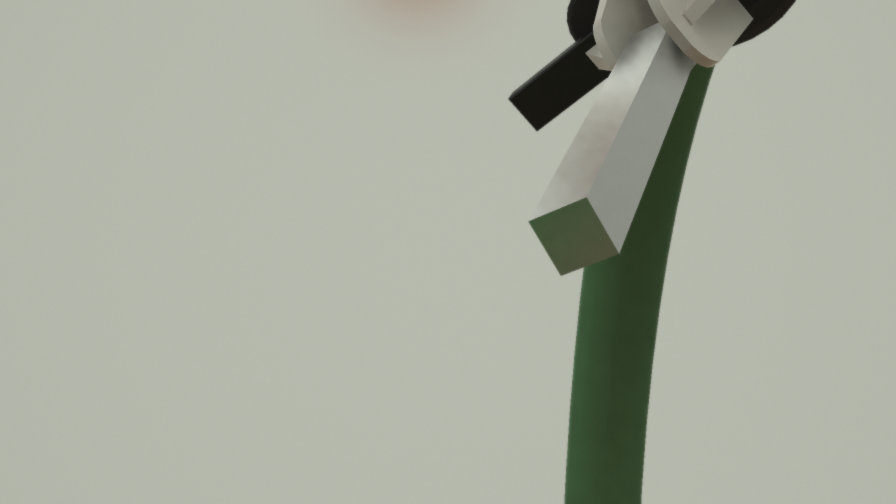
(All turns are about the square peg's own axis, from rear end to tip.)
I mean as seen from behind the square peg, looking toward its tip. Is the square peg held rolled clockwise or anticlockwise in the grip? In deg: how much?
12.0° anticlockwise
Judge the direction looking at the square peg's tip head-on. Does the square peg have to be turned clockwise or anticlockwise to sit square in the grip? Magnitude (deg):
12.0° anticlockwise
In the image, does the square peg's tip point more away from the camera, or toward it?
Toward
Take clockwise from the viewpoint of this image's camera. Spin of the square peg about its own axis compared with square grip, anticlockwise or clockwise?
Clockwise
